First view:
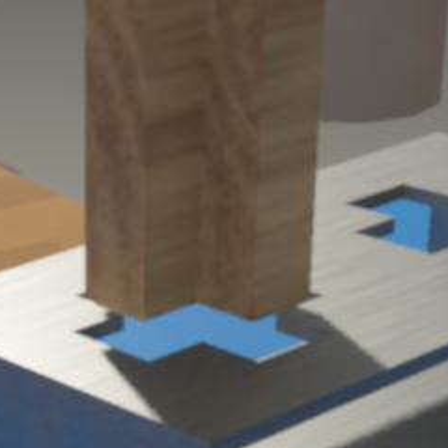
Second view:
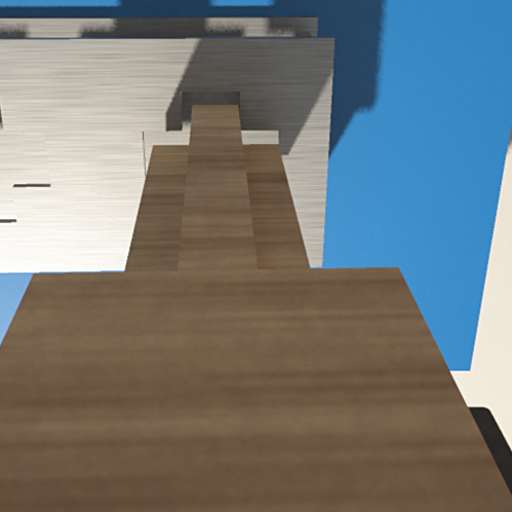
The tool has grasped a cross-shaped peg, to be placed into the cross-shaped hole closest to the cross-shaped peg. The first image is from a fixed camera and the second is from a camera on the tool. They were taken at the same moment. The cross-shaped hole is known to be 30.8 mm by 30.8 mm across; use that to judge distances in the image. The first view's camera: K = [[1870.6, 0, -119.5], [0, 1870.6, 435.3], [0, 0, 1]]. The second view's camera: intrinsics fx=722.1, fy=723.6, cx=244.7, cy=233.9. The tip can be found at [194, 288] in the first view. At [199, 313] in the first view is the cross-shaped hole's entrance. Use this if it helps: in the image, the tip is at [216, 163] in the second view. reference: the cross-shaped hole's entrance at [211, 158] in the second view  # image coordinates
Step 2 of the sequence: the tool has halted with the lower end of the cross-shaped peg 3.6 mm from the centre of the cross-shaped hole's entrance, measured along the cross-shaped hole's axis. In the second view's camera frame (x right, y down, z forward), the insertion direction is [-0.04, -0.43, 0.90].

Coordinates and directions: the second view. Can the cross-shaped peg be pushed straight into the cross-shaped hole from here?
Yes. It's lined up and straight, so guide it straight in.
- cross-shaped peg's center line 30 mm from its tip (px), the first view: [200, 43]
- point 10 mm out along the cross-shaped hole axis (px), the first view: [201, 235]
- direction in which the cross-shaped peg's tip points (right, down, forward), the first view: [0.05, 0.91, 0.42]
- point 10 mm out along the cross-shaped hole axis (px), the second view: [211, 174]
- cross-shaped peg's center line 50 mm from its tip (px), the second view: [217, 269]
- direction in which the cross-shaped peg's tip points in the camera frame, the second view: [-0.04, -0.43, 0.90]
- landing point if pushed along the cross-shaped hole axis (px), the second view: [216, 158]
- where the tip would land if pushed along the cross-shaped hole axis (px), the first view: [194, 315]
